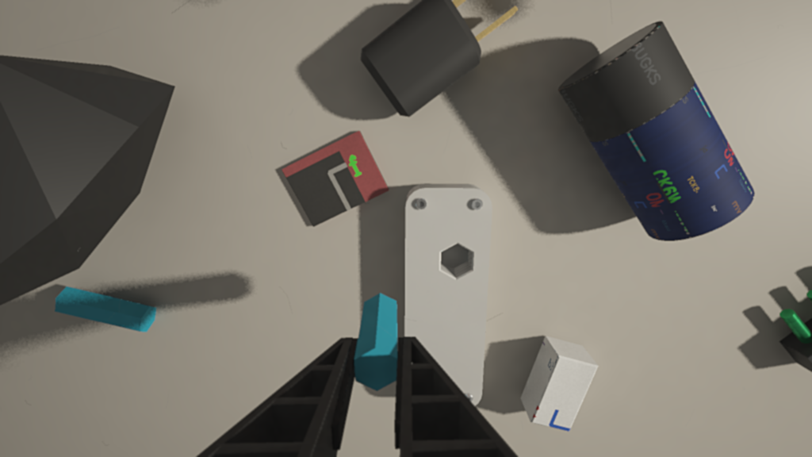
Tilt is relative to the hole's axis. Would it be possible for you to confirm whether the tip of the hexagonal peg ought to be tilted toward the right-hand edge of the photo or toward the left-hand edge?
It ought to be tilted toward the right-hand edge.
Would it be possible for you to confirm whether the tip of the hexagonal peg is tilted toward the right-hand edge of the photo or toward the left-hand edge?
It is tilted toward the left-hand edge.
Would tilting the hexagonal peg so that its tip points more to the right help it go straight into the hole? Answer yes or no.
yes
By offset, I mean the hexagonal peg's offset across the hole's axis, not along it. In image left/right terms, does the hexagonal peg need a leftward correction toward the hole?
No
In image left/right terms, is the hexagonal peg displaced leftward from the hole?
Yes
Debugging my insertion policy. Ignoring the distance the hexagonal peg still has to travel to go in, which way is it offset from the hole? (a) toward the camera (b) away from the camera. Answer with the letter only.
b
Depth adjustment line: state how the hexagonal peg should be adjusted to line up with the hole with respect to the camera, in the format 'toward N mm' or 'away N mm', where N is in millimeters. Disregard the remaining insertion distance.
toward 5.0 mm
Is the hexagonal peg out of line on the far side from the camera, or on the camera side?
On the far side from the camera, 5.0 mm.
